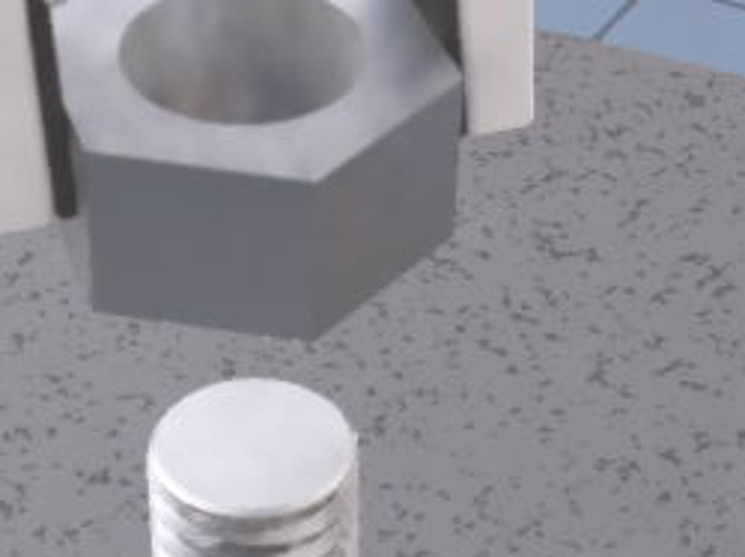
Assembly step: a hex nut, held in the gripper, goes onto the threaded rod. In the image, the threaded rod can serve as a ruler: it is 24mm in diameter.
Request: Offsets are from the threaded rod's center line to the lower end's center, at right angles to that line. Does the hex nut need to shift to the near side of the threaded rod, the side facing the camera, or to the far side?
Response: near

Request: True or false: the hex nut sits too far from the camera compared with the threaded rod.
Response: True

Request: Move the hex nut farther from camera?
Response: No

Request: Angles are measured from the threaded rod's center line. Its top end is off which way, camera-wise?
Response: Toward the camera.

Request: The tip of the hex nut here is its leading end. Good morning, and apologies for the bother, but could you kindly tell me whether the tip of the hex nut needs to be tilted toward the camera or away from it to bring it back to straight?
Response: Toward
